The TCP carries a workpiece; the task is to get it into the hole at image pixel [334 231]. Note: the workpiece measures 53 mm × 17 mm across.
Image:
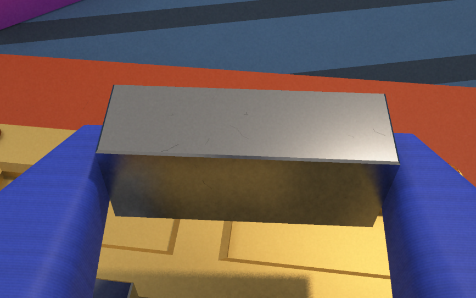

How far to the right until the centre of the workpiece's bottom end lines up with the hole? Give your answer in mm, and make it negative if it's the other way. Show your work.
Bottom at (243, 188), hole at (334, 231)
Gap along the axis ≈ 31.5 mm
Pushed straight in, it lands at (243, 256)
Its miss has a component of 86.8 px to the left
Scale that way ≈ 3.78 px/mm
Offset = 86.8 / 3.78 = 23.0 mm
Answer: 23.0
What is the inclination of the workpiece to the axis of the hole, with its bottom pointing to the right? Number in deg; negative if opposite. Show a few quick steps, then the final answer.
Bottom at (243, 188)
20 mm back along its center line: (246, 128)
If it were straight, that would be at (244, 127)
The difference has a component of 2.9 px to the right
At about 5.3 px/mm, that's 2.9 / 5.3 = 0.5 mm
Its rear end leans asin(0.5 / 20) = 1° that way, so its bottom points to the left
Answer: -1
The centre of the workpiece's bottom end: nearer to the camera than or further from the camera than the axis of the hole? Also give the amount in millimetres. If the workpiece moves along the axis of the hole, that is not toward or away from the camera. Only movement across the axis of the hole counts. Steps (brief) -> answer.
Bottom at (243, 188), hole at (334, 231)
Gap along the axis ≈ 31.5 mm
Pushed straight in, it lands at (243, 256)
Its miss has a component of 41.0 px nearer to the camera
Scale that way ≈ 3.33 px/mm
Offset = 41.0 / 3.33 = 12.3 mm
Answer: nearer, 12.3 mm
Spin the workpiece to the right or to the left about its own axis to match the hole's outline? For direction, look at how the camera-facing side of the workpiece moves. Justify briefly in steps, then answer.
Across its bottom, its midline runs from (124, 183) to (364, 193)
Matched to the hole, that would run from (126, 175) to (365, 201)
So it's rolled about 5° to the right
Answer: left
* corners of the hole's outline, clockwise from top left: (235, 189), (437, 209), (448, 278), (226, 254)
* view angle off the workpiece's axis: 34°
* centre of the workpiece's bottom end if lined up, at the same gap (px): (354, 160)
